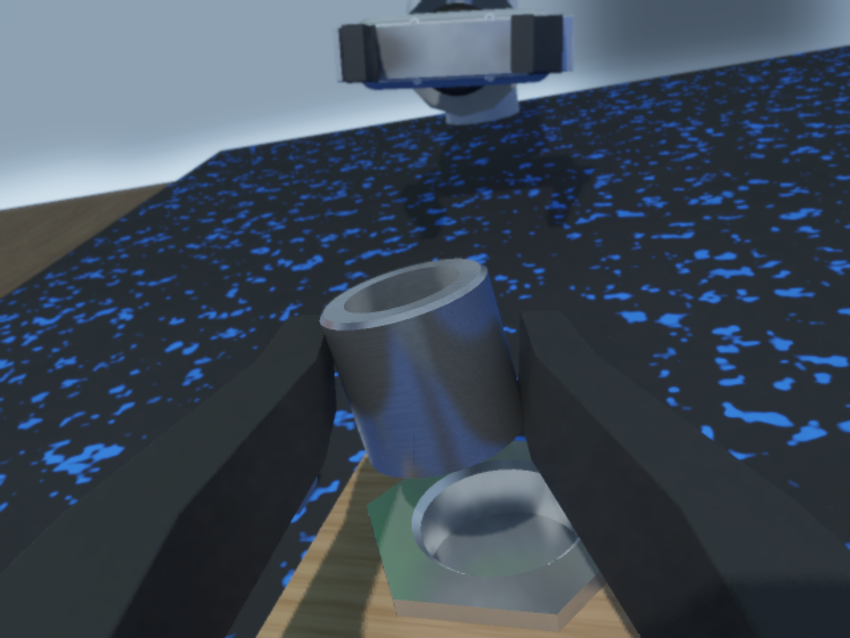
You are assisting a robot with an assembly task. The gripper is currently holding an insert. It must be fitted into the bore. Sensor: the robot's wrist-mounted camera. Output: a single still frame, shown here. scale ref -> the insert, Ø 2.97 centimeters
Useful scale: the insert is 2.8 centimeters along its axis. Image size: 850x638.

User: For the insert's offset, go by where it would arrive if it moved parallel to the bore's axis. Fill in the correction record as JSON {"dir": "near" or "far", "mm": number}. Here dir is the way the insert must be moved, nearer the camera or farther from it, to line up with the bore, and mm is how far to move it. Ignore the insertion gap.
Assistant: {"dir": "far", "mm": 1.9}
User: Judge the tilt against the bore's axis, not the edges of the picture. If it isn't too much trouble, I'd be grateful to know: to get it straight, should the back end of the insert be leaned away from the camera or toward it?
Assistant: Toward
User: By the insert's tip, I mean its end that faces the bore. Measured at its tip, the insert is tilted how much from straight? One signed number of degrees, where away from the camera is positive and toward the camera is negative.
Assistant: -5.0°
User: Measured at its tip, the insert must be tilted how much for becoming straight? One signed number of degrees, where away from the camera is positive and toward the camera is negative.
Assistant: +5.0°
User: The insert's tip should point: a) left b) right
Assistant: a
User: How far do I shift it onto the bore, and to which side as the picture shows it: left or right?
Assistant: 7.3 mm to the right
